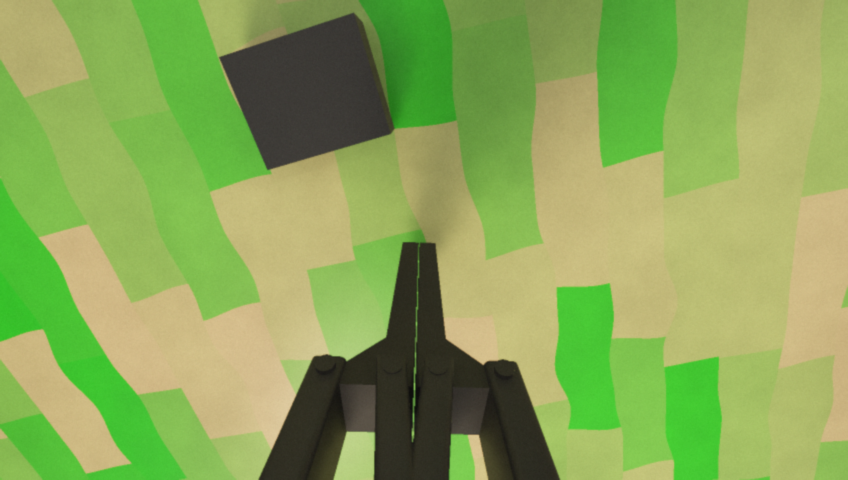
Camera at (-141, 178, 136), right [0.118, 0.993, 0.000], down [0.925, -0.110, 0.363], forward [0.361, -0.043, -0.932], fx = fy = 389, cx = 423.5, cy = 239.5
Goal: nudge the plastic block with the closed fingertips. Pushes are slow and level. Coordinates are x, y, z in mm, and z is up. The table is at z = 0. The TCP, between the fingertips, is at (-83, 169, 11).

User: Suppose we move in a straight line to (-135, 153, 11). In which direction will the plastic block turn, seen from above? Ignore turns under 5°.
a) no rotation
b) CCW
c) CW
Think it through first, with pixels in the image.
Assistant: The push goes from (418, 265) to (347, 116).
In the image, it goes mostly up.
The center of mass is at (315, 96).
The push's line passes right of the center of mass.
Pushing up, right of the center of mass, turns it counterclockwise.
Answer: b

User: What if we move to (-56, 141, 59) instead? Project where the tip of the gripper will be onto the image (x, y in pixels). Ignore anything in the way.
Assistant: (325, 441)

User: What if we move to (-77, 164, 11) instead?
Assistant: (406, 282)
